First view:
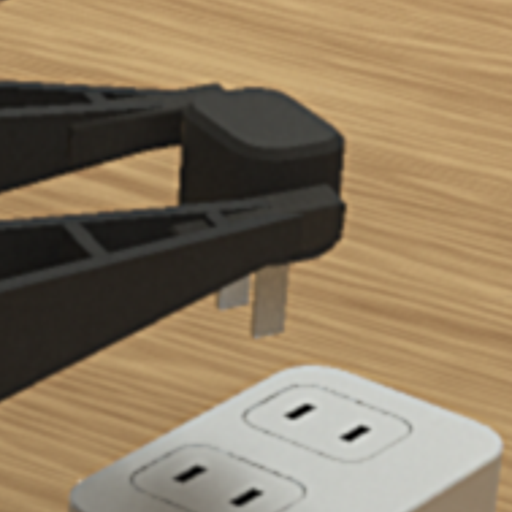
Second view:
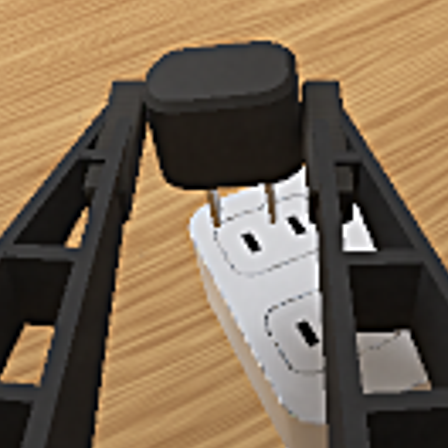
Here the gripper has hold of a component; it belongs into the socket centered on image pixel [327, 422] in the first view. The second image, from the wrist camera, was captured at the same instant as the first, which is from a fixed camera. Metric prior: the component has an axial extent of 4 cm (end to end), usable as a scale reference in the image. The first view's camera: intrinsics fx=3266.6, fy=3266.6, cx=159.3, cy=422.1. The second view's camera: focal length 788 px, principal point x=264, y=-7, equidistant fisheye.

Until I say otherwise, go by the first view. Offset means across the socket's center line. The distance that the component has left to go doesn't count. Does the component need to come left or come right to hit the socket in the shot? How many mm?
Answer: Right, 15.9 mm

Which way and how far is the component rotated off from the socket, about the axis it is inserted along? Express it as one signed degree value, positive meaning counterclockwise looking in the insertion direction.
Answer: -23.0°

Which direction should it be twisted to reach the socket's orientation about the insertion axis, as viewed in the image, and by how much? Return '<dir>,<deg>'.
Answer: counterclockwise,23.0

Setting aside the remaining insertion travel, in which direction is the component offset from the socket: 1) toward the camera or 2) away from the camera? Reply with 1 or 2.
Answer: 1

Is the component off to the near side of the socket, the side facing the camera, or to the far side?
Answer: near

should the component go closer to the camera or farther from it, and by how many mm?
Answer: farther from the camera, 5.7 mm
